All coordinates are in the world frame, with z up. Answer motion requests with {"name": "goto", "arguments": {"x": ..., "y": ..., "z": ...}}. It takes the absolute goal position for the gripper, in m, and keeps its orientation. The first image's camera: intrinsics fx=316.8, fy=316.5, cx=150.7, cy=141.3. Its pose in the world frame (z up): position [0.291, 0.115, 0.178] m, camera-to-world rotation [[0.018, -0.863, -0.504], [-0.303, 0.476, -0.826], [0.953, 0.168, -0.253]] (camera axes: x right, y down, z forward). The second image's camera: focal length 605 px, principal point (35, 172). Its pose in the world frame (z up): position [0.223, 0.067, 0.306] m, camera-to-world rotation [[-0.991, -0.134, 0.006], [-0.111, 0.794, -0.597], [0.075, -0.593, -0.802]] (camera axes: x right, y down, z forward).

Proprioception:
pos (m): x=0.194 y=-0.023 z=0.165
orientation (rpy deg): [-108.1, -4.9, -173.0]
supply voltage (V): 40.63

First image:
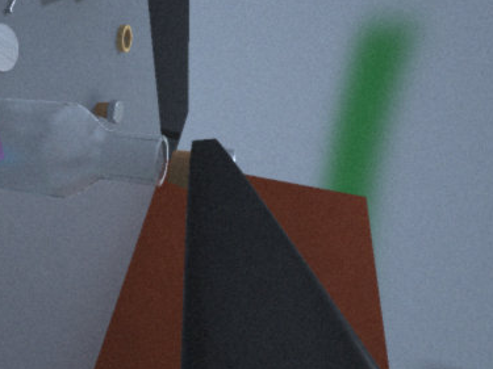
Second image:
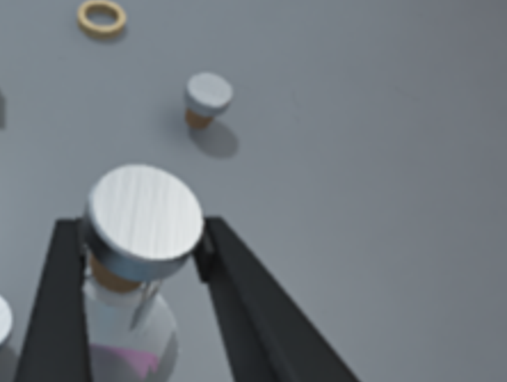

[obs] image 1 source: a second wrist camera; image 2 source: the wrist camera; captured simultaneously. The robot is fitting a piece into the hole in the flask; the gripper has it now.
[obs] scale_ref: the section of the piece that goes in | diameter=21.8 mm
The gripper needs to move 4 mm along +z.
{"name": "goto", "arguments": {"x": 0.194, "y": -0.023, "z": 0.169}}
